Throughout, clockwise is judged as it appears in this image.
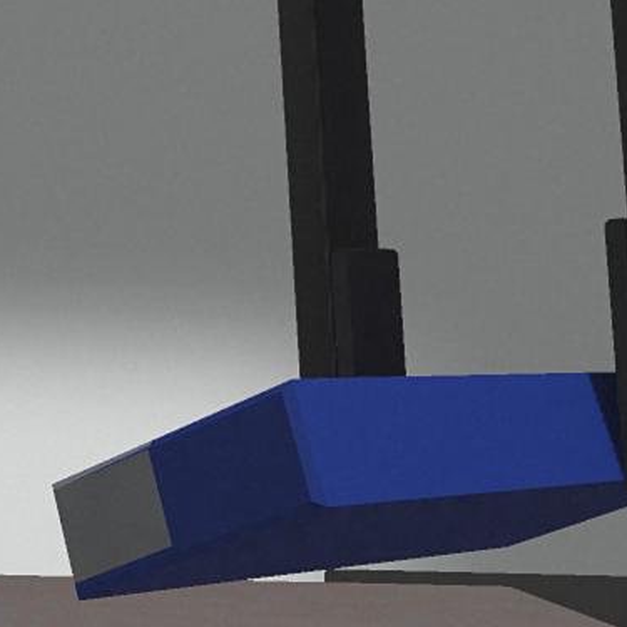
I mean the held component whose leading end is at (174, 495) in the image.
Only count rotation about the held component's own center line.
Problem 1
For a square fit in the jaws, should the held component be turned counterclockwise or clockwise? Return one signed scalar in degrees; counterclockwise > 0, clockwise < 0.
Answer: -16
